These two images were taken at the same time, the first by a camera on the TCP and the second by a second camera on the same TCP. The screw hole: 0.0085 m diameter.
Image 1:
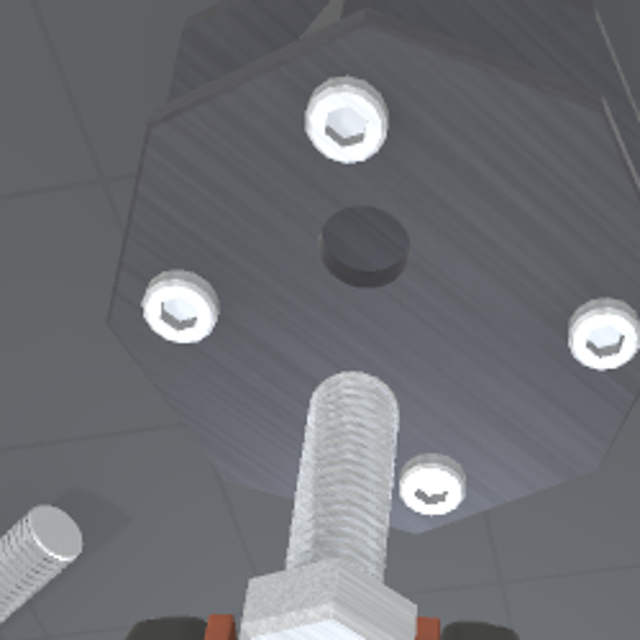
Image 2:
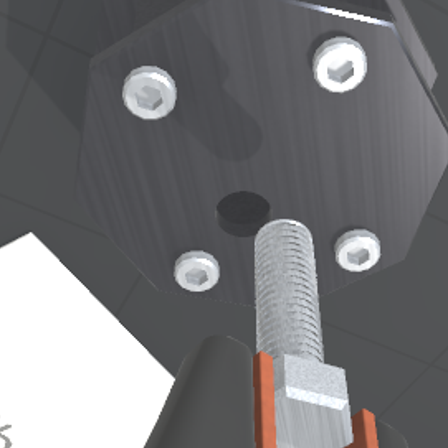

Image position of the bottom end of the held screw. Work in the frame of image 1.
(355, 406)
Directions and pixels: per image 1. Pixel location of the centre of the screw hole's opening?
(364, 248)
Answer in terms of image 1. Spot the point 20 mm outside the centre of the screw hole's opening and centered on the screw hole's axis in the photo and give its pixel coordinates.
(347, 375)
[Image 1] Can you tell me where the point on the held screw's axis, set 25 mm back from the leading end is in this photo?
(330, 600)
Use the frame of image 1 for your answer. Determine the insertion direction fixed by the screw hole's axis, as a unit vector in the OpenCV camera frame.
[0.01, -0.71, 0.70]
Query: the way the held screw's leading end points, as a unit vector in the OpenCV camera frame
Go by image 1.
[0.01, -0.71, 0.70]
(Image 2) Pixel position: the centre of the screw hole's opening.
(243, 214)
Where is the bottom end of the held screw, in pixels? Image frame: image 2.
(283, 241)
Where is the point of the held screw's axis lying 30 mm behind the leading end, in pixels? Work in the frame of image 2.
(293, 410)
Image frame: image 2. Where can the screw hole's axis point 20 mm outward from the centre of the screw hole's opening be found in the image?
(245, 307)
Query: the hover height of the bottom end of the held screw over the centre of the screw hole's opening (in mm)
13 mm
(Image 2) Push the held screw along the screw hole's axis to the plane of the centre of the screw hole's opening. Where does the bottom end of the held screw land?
(279, 181)
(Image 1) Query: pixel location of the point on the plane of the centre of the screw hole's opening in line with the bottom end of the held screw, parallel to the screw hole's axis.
(365, 322)
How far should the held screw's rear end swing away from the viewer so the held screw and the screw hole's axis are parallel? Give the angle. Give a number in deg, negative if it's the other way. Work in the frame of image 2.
0
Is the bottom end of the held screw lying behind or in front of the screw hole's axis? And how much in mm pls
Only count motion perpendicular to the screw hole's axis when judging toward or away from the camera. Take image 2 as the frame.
In front, 6 mm
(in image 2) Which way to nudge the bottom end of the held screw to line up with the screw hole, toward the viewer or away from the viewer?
Away
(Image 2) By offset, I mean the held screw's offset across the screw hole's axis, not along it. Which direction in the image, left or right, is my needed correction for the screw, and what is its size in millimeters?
Left, 5 mm
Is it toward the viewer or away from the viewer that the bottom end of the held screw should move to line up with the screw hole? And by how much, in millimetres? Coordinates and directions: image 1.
Toward, 8 mm
